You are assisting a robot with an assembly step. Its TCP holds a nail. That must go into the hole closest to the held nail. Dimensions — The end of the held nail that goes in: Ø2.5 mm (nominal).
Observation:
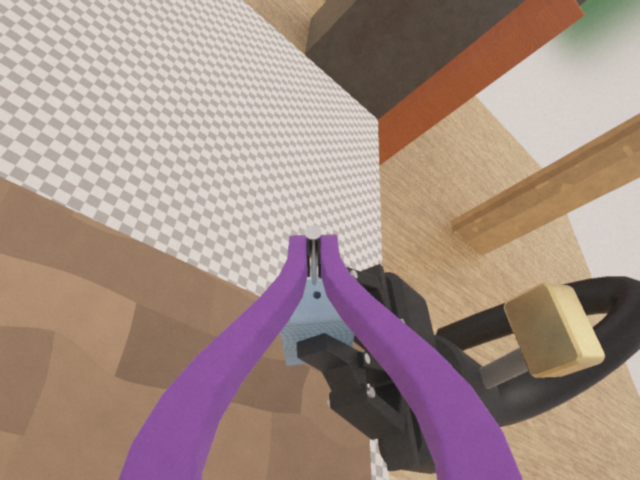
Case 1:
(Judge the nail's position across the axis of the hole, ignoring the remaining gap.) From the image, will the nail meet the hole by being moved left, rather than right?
No
